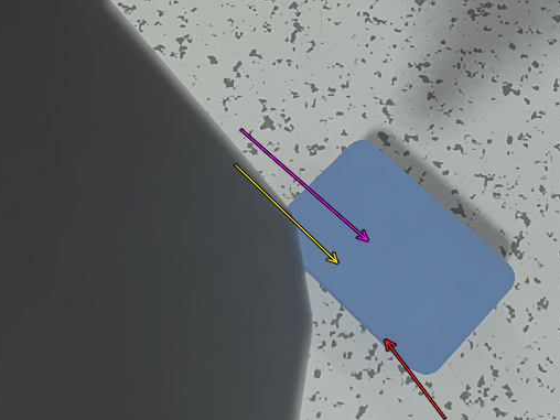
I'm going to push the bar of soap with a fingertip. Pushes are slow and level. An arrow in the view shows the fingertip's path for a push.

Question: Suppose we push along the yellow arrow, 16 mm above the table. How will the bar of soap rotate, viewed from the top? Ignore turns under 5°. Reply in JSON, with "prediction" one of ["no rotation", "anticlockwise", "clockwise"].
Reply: {"prediction": "anticlockwise"}
